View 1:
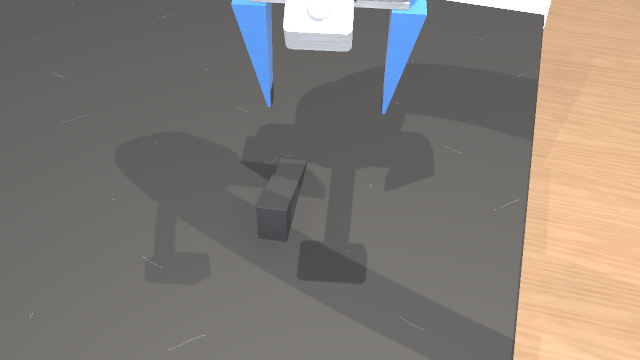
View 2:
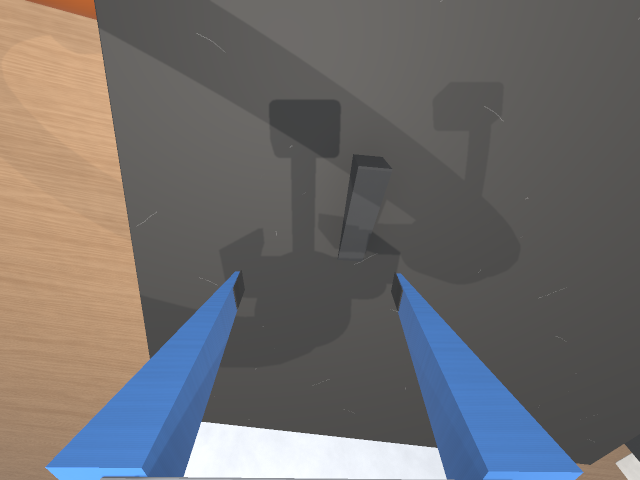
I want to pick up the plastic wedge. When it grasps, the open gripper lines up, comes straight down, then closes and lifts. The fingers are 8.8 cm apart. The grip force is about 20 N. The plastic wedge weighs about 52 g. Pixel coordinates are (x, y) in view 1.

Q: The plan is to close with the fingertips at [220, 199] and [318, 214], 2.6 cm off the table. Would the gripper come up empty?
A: No
